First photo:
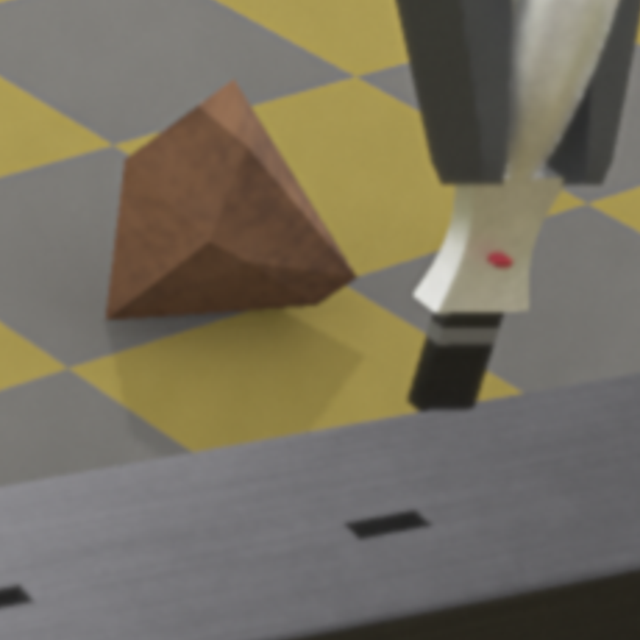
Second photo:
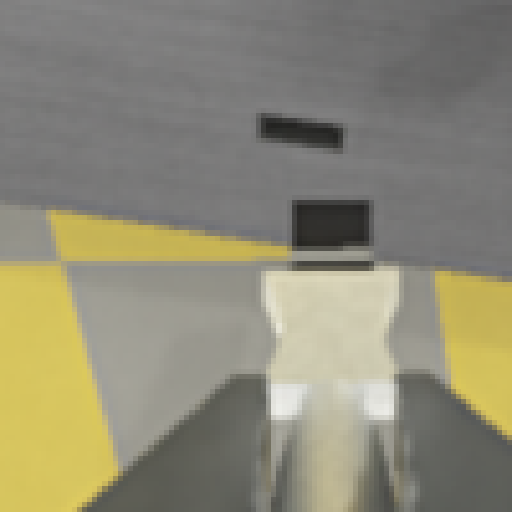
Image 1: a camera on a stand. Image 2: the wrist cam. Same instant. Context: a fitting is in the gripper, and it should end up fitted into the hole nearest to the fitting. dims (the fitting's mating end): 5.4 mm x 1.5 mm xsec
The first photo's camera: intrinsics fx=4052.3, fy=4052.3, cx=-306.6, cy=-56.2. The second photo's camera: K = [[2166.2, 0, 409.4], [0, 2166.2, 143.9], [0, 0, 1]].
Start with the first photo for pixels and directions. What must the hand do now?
Tilt the fitting's tail end 8° to the left and 6° nearer to the camera, pivoting on its tip. Twist it 4° clockwise, as seen from its tail end. Move the fitting 3 mm to the left and 3 mm nearer to the camera. Then guide it straight in.
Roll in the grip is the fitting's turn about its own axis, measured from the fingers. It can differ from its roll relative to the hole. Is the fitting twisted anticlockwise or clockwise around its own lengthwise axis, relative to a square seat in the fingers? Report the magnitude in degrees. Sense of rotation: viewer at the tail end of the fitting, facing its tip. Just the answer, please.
0°
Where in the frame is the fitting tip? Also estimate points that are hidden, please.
[440, 405]
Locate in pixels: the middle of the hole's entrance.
[387, 524]
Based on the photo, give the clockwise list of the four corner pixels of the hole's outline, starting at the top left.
[344, 523], [415, 510], [431, 525], [360, 538]
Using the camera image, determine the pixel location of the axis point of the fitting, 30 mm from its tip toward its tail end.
[553, 35]
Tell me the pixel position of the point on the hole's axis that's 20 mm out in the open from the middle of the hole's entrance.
[420, 287]
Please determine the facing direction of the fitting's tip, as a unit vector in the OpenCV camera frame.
[-0.21, 0.92, 0.32]
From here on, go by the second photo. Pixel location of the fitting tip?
[330, 207]
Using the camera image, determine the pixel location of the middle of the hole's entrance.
[300, 132]
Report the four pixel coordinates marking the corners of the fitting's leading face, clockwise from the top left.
[291, 199], [370, 198], [370, 215], [291, 216]
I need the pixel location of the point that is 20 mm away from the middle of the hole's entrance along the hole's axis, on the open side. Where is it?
[243, 308]
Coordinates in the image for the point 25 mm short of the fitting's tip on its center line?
[333, 465]
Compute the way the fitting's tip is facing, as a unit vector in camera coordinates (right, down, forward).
[-0.04, -0.58, 0.81]
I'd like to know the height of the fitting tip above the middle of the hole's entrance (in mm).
9 mm
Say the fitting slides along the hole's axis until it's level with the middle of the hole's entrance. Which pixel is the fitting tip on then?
[352, 132]
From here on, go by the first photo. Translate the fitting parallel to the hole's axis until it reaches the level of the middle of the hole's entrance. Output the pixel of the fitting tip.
[425, 511]
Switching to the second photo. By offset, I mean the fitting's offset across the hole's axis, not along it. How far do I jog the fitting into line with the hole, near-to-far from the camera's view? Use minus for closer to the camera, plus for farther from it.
+1 mm
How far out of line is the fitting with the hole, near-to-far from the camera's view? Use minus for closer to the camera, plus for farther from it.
-1 mm
